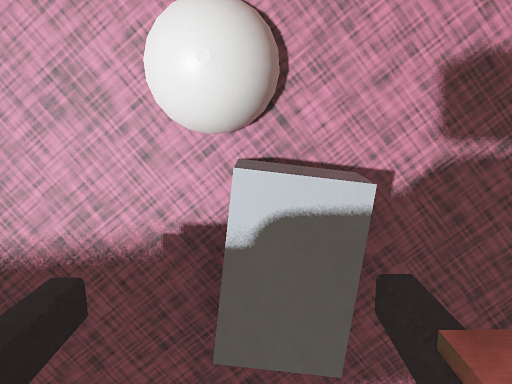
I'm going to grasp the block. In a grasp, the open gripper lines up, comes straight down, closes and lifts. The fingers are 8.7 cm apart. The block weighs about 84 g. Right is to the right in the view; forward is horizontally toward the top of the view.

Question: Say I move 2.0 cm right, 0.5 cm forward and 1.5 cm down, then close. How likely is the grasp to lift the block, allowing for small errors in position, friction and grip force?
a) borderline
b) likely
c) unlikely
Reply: a

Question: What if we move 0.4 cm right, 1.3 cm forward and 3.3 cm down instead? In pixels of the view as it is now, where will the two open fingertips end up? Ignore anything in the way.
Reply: [134, 225] and [362, 222]

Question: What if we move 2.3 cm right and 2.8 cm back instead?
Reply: [166, 379] and [443, 377]

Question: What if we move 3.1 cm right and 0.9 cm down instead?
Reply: [194, 285] and [463, 282]
